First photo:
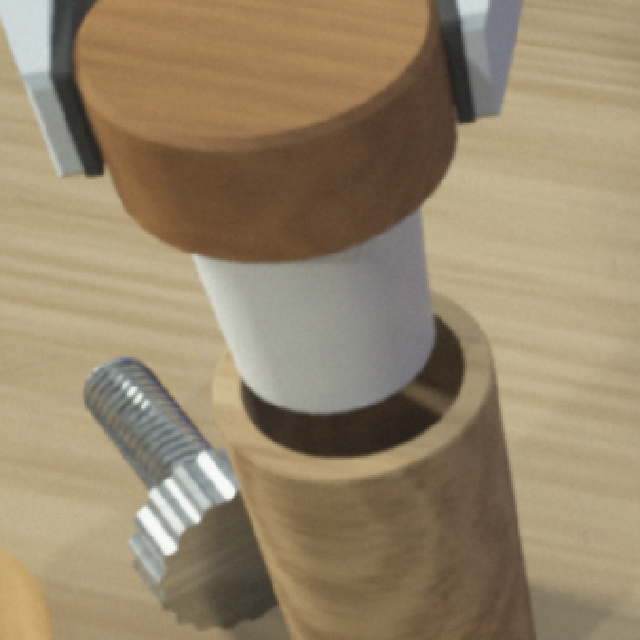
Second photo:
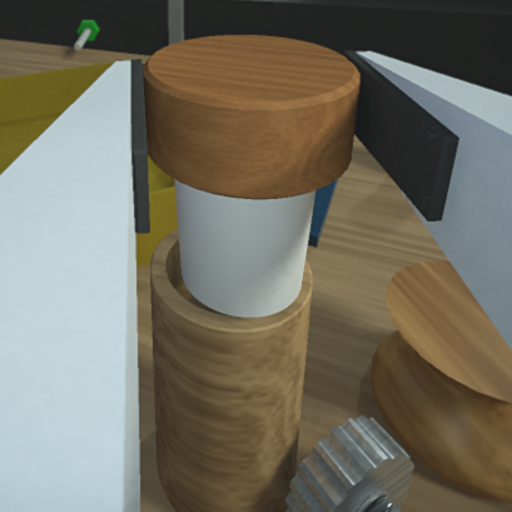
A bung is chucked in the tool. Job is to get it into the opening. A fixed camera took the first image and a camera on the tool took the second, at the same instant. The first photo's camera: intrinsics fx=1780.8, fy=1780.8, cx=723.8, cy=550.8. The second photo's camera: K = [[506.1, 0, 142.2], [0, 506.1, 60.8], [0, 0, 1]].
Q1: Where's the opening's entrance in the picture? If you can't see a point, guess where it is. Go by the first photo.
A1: (353, 374)

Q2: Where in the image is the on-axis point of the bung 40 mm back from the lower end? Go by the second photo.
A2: (246, 95)

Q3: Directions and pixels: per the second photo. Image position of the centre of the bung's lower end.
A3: (240, 270)

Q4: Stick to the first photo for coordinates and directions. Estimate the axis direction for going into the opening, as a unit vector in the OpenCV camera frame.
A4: [0.01, 0.61, 0.79]

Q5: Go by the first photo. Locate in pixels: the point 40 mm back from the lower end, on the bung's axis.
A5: (269, 78)

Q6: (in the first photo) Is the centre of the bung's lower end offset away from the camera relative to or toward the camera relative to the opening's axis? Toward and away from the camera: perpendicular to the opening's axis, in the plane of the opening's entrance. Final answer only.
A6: Away

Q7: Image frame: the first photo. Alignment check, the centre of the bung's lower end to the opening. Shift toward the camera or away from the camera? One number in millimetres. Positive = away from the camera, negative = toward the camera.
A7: -4

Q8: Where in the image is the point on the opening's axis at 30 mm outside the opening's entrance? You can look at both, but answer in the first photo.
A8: (307, 189)

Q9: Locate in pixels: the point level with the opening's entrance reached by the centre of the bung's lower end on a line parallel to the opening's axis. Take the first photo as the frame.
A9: (338, 352)

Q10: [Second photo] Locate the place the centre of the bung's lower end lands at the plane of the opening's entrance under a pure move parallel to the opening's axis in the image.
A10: (239, 279)

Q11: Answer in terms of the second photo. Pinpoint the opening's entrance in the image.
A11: (229, 265)

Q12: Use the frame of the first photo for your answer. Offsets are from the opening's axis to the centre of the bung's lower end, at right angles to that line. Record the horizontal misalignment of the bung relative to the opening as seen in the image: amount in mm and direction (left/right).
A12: 1 mm left

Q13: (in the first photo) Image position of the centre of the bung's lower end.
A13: (335, 339)

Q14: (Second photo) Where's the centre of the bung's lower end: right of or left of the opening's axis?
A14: Right

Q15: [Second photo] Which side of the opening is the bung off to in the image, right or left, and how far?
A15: Right, 2 mm
